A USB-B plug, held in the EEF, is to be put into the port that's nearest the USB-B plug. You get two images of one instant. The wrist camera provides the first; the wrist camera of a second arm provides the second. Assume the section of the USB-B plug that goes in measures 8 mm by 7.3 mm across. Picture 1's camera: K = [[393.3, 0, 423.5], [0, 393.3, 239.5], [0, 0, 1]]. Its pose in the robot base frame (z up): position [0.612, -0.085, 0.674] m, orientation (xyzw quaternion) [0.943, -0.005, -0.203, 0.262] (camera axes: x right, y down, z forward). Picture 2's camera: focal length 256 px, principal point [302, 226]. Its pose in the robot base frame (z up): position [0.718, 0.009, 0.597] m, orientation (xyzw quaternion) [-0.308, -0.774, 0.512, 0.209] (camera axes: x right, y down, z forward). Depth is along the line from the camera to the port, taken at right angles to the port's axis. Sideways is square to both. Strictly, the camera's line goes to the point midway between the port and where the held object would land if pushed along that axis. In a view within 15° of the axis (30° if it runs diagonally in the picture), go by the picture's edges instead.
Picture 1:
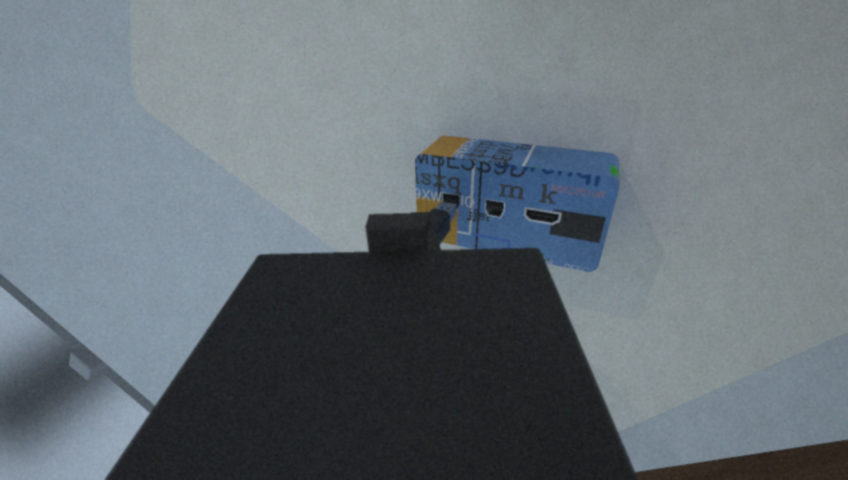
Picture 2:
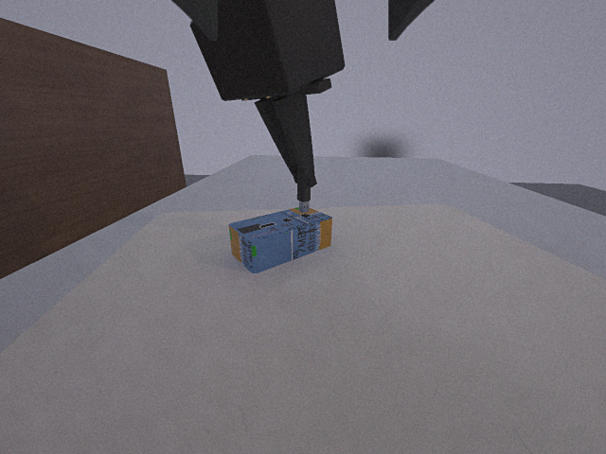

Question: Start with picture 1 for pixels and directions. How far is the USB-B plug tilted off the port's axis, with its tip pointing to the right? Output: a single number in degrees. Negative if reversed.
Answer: 0

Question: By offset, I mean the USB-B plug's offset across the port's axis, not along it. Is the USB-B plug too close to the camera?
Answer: No.

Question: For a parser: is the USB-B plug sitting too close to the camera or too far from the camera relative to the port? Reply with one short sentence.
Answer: It is too far from the camera.
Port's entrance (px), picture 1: [450, 201]
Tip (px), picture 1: [448, 209]
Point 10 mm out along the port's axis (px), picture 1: [443, 210]
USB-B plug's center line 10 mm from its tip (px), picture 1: [441, 218]
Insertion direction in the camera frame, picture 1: [0.38, -0.50, 0.78]
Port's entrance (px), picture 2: [305, 215]
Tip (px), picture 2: [303, 211]
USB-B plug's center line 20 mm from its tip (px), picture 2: [303, 192]
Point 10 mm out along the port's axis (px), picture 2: [305, 206]
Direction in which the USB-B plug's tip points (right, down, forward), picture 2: [-0.01, 0.92, 0.38]
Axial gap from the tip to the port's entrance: 3.6 mm
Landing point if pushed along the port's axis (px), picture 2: [303, 214]
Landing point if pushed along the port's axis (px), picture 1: [451, 206]
